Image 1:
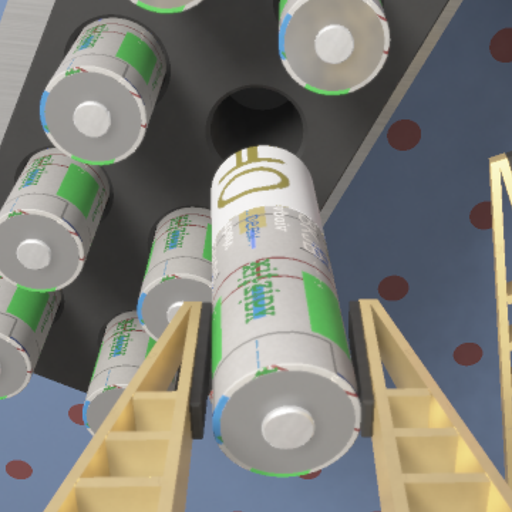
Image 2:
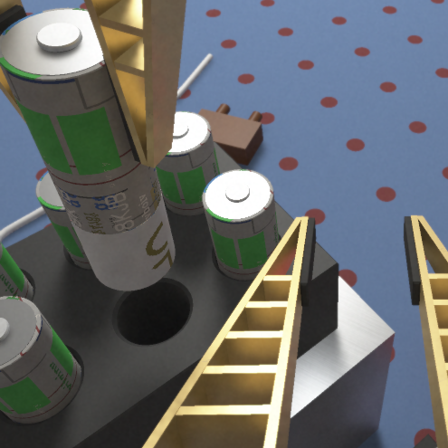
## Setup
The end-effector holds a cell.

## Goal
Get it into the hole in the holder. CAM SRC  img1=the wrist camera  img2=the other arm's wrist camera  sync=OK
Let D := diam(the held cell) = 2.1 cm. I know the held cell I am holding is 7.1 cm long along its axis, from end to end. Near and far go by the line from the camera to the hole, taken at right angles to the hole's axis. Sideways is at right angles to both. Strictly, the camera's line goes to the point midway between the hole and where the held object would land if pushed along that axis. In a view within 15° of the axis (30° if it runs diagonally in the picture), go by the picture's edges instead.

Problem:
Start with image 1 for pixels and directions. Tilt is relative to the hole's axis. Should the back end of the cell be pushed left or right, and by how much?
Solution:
Left, 4°

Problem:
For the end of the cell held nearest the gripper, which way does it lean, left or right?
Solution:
right

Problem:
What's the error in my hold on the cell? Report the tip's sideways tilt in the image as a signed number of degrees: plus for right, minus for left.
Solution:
-4°

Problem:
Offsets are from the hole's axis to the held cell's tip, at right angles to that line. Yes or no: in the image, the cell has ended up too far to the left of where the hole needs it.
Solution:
No

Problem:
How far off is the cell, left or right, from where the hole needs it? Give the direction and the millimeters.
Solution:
2.1 mm right
